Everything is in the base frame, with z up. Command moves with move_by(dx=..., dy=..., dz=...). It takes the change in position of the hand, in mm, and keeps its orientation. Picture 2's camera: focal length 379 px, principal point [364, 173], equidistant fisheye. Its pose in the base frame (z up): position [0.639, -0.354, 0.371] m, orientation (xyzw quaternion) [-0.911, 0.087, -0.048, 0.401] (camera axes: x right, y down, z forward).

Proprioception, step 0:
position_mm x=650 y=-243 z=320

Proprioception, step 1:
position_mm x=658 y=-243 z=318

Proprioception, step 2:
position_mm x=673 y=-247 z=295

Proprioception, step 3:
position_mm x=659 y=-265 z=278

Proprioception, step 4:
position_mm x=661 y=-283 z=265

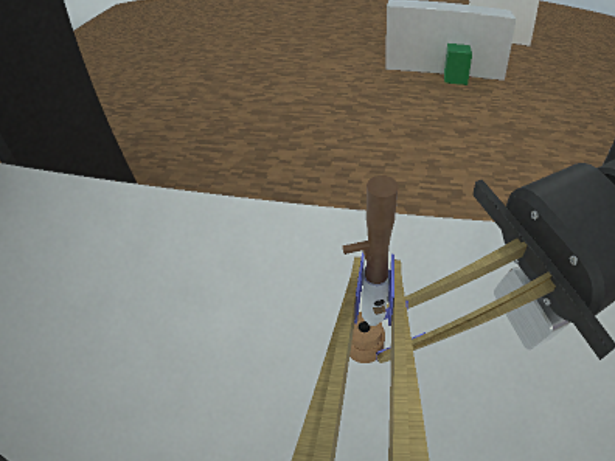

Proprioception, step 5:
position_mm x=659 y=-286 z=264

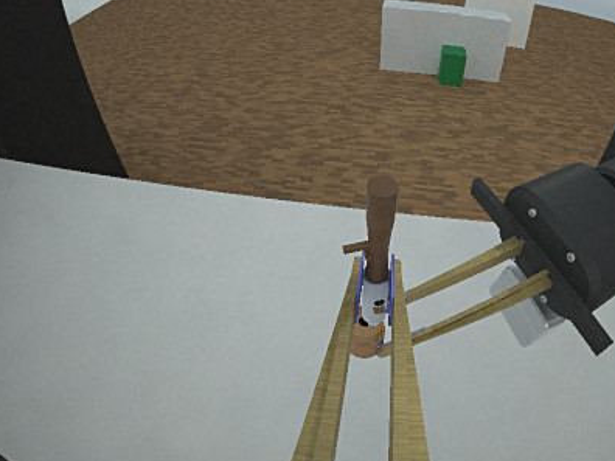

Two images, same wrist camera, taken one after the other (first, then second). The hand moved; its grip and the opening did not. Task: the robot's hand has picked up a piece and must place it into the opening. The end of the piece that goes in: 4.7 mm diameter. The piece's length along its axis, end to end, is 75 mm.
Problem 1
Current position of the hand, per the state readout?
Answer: x=659 y=-286 z=264
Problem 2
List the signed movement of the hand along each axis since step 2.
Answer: x=-14 y=-39 z=-31
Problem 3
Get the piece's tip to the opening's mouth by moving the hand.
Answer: move_by(dx=-2, dy=7, dz=-14)
